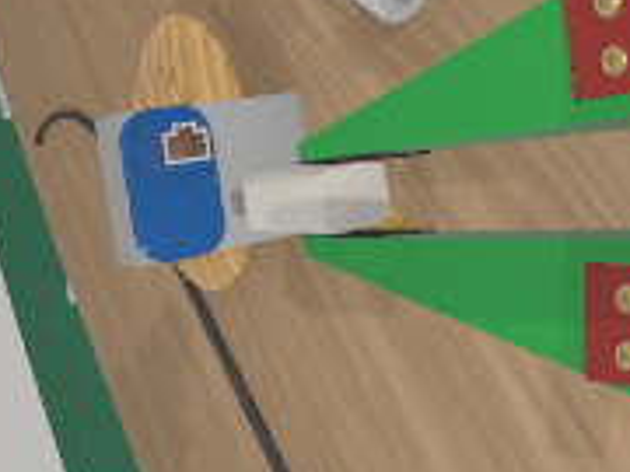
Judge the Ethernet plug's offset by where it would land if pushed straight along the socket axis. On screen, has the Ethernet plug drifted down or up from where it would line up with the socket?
Down
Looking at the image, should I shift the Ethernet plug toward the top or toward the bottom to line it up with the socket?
Shift it toward the top of the image.
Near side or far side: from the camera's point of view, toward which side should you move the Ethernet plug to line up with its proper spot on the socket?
Near side
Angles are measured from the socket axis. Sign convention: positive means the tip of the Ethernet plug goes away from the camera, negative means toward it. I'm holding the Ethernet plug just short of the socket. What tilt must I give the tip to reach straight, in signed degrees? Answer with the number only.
-2
